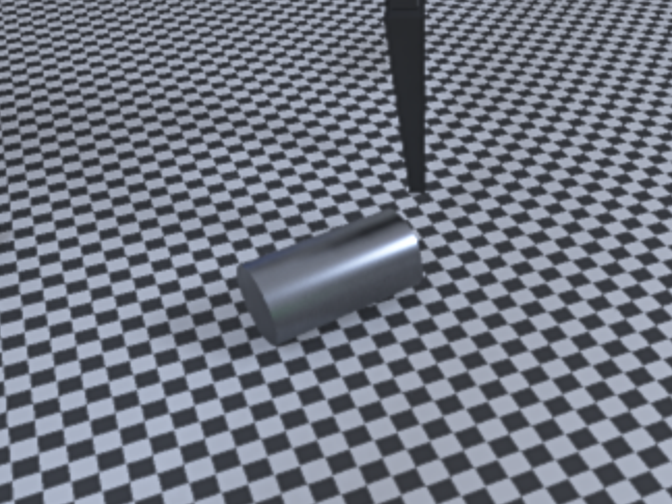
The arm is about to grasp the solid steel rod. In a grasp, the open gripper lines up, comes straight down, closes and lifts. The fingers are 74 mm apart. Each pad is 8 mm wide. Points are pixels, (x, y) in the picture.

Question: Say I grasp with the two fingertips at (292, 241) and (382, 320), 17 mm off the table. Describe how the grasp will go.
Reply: It's held firmly, and lifts cleanly.
